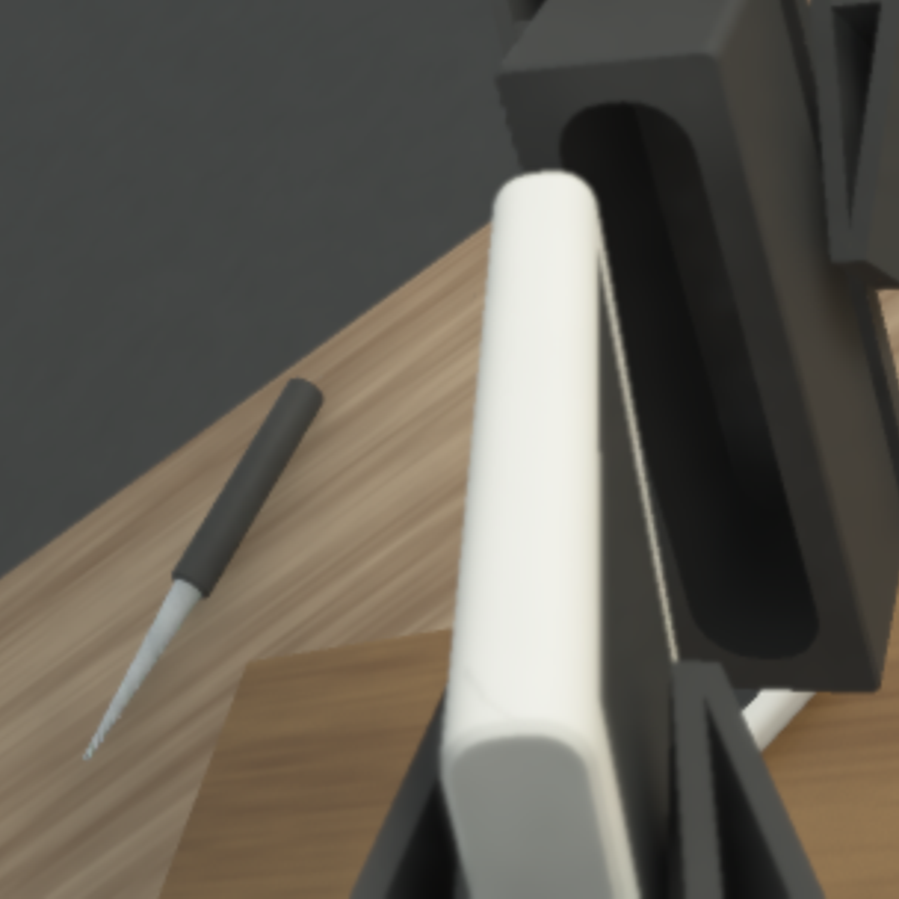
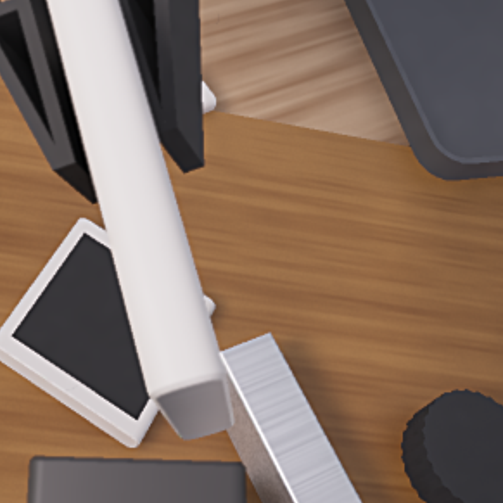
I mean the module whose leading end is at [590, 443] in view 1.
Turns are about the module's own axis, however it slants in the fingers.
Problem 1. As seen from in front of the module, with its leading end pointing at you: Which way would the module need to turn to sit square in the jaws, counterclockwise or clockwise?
Counterclockwise

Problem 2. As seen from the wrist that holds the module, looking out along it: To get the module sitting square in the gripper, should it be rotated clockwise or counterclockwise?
Clockwise
